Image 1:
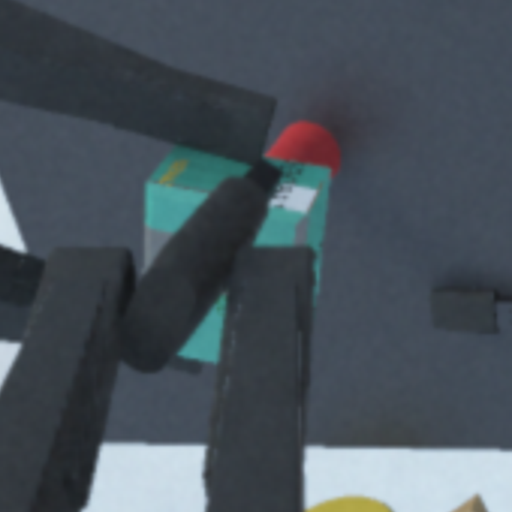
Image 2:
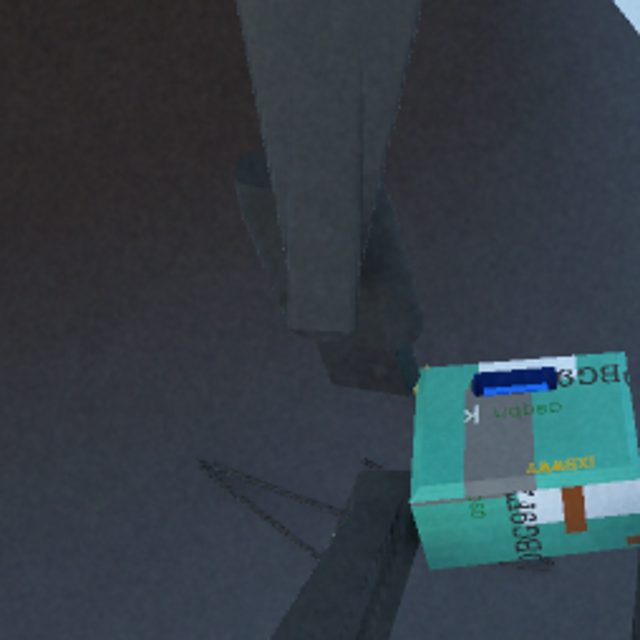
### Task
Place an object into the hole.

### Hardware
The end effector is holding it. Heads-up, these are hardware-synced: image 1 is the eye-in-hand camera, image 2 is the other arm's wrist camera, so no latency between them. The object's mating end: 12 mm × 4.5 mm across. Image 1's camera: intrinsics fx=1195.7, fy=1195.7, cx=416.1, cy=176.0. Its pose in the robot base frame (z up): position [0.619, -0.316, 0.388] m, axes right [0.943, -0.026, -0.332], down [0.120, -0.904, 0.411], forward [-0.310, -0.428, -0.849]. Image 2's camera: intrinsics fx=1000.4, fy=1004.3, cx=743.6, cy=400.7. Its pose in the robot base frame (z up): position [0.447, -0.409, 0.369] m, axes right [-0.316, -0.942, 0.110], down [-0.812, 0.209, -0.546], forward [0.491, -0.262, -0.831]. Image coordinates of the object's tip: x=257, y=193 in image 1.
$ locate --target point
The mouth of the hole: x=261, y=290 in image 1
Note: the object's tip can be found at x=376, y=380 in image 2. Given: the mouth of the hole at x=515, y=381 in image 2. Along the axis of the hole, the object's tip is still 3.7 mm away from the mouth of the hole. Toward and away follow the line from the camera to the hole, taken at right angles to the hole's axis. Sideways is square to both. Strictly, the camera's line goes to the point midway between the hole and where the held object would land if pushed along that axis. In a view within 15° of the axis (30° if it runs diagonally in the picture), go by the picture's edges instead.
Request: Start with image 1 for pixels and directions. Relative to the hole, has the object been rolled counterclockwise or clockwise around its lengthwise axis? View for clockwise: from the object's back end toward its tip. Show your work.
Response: Across its tip, its midline runs from x=245, y=186 to x=270, y=200
Matched to the hole, that would run from x=244, y=190 to x=271, y=196
So it's rolled about 19° clockwise
=> clockwise

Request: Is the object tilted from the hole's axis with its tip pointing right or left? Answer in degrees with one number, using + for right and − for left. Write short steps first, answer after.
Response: Tip at x=257, y=193
30 mm back along its center line: x=179, y=290
If it were straight, that would be at x=195, y=295
The difference has a component of 16.8 px left
At about 7.66 px/mm, that's 16.8 / 7.66 = 2.2 mm
Its back end leans asin(2.2 / 30) = 4° that way, so its tip points right
=> +4

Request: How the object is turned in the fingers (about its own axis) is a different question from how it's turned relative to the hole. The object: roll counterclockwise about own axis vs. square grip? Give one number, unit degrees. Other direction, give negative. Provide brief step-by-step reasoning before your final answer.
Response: Across its tip, its midline runs from x=245, y=186 to x=270, y=200
Square in the fingers, that would run from x=244, y=191 to x=271, y=194
So it's rolled about 26° clockwise
=> -26

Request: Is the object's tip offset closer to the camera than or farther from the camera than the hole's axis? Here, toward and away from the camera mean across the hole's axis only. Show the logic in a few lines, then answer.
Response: Image 1: tip at x=257, y=193, hole at x=261, y=290
Image 2: tip at x=376, y=380, hole at x=515, y=381
Let g be the gap along the axis, d the offset away from image 1's camera, and s the offset to the right in image 1
s ≈ -7.9 mm
In image 1 it looks -12.9 mm out along the axis: 0.58 g + 0.82 d + 0.03 s = -12.9
In image 2 it looks 3.0 mm out along the axis: 0.71 g - 0.3 d + 0.64 s = 3.0
Solving: g = 3.7 mm, d = -18.1 mm
=> closer

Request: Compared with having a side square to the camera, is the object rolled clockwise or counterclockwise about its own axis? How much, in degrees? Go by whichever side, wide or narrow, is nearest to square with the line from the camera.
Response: 11° counterclockwise

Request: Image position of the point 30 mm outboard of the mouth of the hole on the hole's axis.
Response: x=204, y=400

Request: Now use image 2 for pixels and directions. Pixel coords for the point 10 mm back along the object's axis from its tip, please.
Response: x=361, y=334

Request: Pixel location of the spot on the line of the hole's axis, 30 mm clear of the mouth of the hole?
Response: x=491, y=222

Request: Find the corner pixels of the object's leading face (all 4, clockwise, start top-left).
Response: x=344, y=362, x=421, y=375, x=410, y=398, x=331, y=385

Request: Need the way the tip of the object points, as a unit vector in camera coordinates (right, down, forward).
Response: [-0.06, 0.63, 0.77]

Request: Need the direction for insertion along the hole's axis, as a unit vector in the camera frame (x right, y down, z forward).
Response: [-0.06, 0.69, 0.72]

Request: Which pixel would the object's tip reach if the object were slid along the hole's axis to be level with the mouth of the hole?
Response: x=382, y=397

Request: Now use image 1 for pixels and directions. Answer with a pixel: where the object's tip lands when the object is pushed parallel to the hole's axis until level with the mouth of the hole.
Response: x=264, y=183
